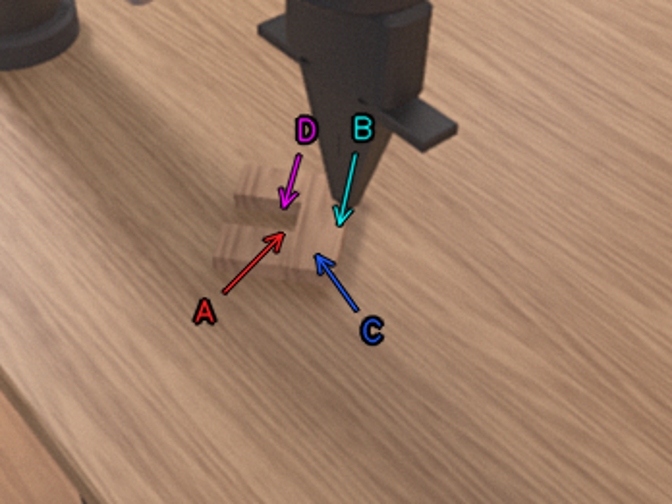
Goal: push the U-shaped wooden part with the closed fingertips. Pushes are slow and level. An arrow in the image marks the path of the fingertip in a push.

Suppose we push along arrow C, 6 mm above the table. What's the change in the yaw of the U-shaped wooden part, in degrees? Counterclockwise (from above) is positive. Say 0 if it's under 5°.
0
